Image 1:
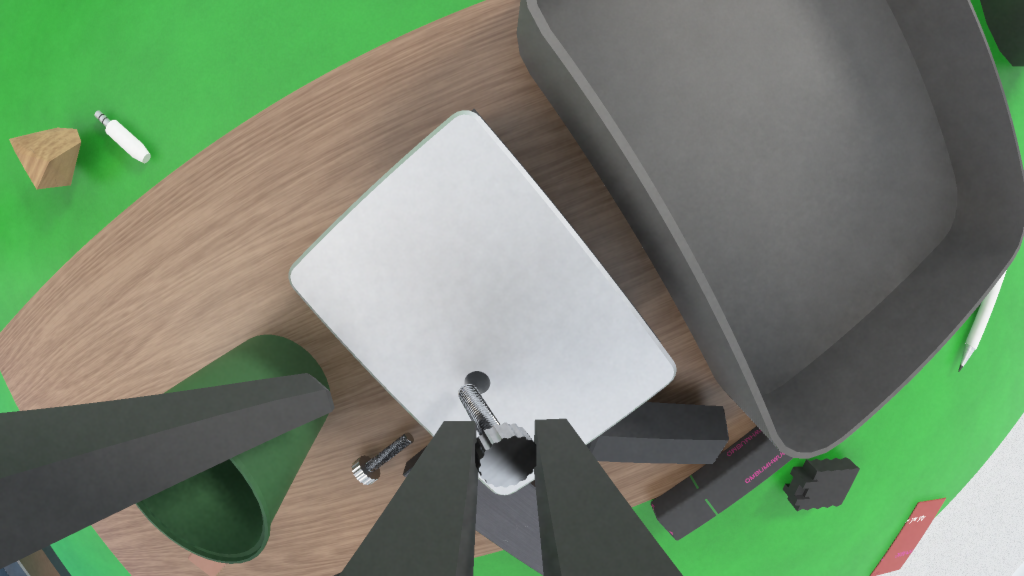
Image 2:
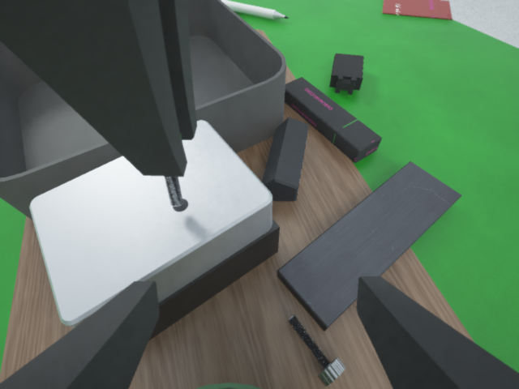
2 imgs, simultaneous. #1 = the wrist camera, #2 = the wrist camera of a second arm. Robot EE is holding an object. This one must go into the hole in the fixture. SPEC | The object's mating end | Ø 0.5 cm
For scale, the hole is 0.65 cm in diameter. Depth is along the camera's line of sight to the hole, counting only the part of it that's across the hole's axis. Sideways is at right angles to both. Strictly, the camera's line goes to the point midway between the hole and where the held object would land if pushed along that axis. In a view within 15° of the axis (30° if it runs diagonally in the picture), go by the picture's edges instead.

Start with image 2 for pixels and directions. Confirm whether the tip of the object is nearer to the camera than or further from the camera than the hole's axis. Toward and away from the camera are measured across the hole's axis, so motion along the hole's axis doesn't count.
nearer

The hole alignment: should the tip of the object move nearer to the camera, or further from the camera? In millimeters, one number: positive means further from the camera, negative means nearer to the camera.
2

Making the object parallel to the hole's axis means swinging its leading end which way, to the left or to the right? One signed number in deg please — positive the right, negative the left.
11

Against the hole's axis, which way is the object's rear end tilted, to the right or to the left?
right

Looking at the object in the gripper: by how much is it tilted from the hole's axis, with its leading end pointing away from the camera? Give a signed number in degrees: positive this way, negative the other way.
-15

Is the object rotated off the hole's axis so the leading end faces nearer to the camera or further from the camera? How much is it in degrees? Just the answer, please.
15° nearer
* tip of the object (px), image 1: [467, 392]
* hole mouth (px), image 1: [477, 382]
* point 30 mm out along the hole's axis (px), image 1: [470, 450]
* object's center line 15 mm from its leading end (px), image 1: [486, 423]
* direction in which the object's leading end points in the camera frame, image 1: [-0.33, -0.24, 0.91]
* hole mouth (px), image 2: [180, 205]
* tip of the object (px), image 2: [176, 203]
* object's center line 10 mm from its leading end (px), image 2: [172, 182]
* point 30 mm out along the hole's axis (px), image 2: [156, 156]
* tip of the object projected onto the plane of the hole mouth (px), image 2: [180, 209]
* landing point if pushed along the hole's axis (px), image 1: [468, 383]
